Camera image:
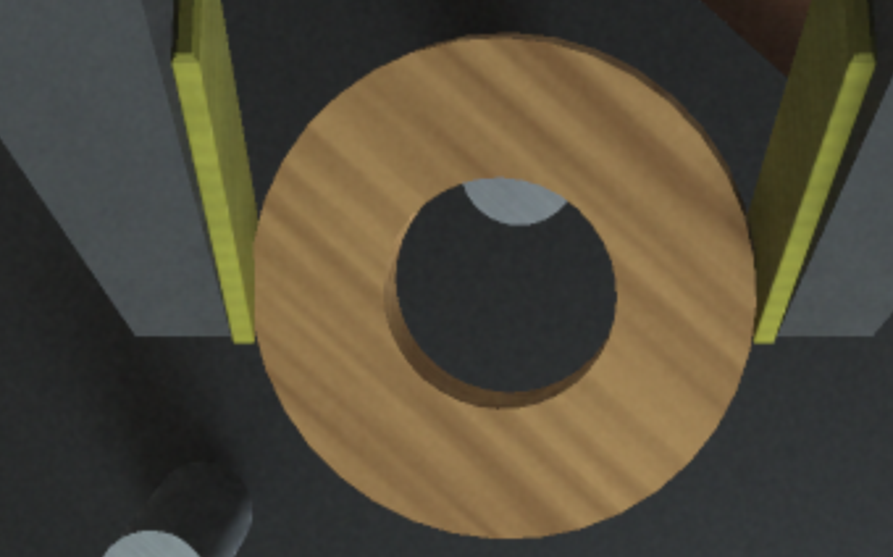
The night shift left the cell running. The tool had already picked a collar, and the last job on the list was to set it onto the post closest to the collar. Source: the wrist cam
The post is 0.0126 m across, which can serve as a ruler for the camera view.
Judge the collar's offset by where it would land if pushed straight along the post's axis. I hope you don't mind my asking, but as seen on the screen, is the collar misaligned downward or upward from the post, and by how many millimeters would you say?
Downward, 3.8 mm
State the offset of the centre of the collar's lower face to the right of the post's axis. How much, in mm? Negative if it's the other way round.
-0.2
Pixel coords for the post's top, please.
(519, 165)
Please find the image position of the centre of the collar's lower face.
(507, 281)
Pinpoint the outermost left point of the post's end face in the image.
(460, 165)
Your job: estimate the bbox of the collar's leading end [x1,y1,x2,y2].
[267, 33, 755, 516]
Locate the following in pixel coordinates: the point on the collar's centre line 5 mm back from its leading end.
(499, 293)
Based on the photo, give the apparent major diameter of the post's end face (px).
119 px
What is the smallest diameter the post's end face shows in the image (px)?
118 px
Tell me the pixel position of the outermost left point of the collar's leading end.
(267, 275)
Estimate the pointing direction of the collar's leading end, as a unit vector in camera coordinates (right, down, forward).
[0.15, -0.23, 0.96]
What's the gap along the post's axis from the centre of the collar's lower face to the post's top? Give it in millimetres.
Can't tell exactly when looking along the axis: about 67 to 92 mm. A look from the side would settle it.
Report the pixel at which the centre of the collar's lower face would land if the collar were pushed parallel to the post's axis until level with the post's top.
(517, 201)
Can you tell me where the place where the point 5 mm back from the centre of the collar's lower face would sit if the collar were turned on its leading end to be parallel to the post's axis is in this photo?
(507, 289)
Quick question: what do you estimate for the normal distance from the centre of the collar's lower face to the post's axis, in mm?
3.8 mm
